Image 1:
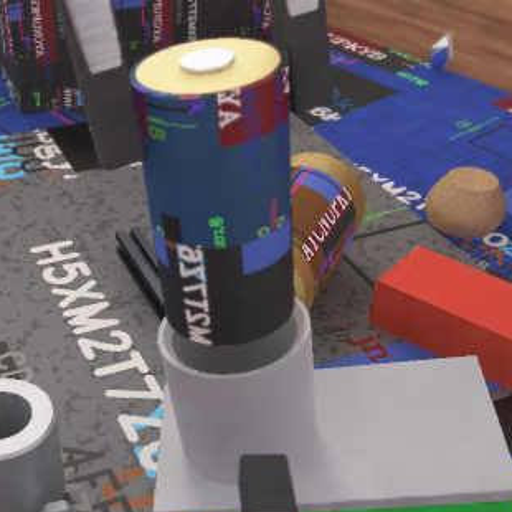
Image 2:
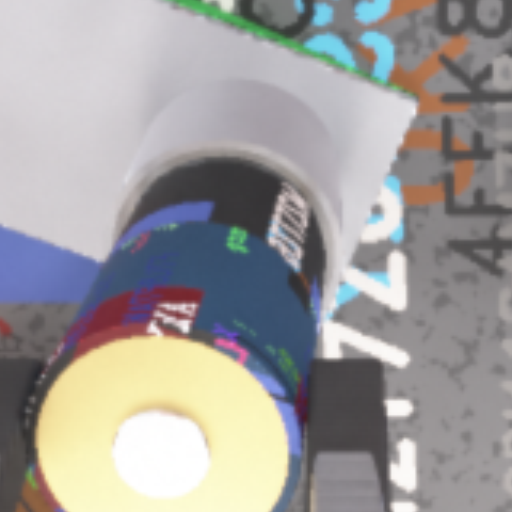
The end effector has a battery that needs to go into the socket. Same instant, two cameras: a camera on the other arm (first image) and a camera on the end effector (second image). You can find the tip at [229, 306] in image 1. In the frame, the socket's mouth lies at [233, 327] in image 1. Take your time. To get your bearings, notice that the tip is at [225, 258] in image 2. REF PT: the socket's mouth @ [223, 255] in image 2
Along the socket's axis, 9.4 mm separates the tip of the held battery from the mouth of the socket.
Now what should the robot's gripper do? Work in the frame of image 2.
Swing the battery's tail end 3 degrees to the right, pivoting on its tip. Shift the battery 3.4 mm away from the viewer. Then push it straight in.

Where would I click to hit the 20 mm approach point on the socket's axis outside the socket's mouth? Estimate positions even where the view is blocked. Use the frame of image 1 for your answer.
[223, 264]

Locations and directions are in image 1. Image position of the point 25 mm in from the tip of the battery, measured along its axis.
[221, 219]

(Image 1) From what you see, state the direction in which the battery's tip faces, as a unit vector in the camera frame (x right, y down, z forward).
[0.12, 0.74, 0.66]

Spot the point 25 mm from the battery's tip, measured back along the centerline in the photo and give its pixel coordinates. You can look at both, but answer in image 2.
[203, 322]

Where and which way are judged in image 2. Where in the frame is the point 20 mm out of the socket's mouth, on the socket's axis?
[213, 302]

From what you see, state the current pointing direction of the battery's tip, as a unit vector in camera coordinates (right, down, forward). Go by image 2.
[0.04, -0.38, 0.93]

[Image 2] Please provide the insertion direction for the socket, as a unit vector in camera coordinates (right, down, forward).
[0.00, -0.38, 0.93]

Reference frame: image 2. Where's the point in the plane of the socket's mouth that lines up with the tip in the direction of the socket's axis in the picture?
[229, 237]

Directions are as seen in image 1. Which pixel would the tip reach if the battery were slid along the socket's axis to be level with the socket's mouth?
[233, 335]
